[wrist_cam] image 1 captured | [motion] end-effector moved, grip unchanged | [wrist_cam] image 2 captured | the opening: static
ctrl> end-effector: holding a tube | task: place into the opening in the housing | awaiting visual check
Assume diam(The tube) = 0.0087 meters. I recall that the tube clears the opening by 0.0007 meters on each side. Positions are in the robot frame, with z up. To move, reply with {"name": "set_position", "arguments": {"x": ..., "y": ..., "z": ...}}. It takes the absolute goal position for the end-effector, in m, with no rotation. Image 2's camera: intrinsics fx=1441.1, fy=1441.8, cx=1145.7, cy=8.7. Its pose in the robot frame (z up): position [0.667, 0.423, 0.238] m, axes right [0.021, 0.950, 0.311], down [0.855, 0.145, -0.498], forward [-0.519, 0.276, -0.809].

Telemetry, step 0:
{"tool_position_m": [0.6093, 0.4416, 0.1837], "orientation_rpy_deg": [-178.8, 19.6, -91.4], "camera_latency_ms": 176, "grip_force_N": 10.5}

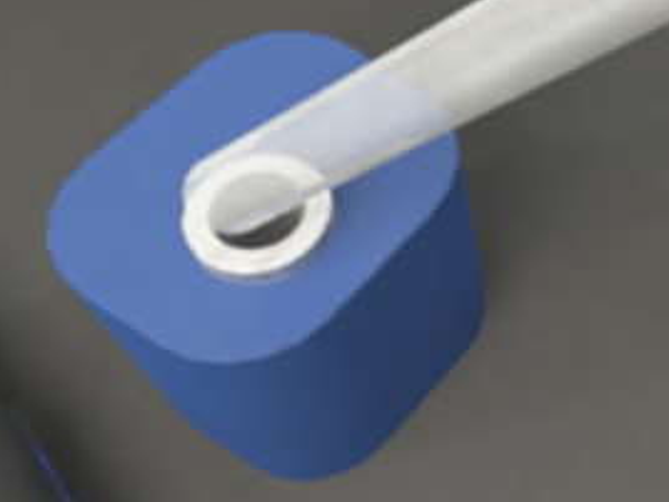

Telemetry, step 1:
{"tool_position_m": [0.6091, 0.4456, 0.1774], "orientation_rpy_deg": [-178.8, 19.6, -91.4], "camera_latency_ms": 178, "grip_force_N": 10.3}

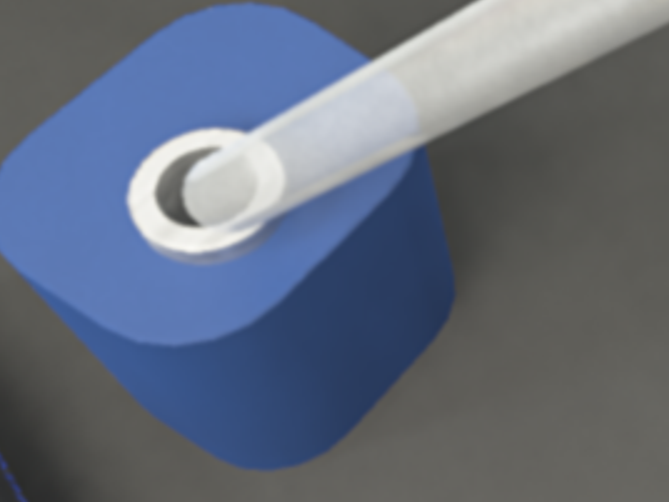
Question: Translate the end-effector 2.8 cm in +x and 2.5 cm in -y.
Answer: {"name": "set_position", "arguments": {"x": 0.6371, "y": 0.4206, "z": 0.1774}}
